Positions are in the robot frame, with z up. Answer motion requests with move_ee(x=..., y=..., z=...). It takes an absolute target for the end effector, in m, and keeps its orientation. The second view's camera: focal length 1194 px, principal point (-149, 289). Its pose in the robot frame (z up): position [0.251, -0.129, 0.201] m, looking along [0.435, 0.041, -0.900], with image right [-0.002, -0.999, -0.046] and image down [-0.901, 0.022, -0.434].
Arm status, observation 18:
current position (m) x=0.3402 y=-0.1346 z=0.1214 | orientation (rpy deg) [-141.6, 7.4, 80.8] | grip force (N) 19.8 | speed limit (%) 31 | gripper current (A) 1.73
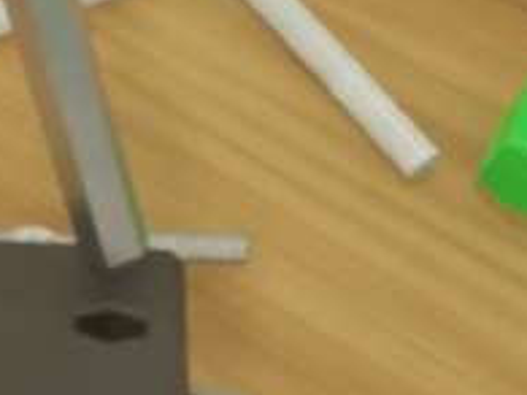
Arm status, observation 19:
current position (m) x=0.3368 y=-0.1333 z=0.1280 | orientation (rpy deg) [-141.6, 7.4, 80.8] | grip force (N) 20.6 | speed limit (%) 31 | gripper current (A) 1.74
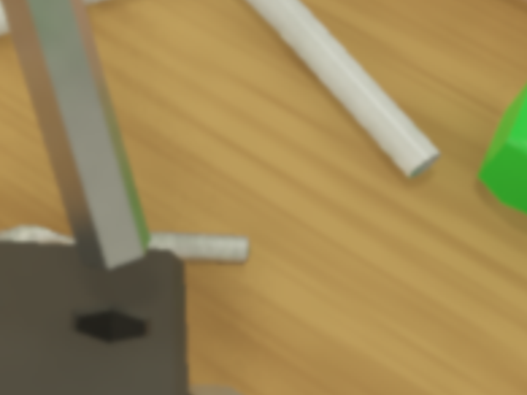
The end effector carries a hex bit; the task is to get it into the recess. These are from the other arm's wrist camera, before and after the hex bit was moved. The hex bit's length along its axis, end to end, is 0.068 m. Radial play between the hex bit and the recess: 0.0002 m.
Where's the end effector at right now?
x=0.3368 y=-0.1333 z=0.1280

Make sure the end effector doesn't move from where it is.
move_ee(x=0.3368, y=-0.1333, z=0.1280)

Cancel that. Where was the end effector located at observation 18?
x=0.3402 y=-0.1346 z=0.1214
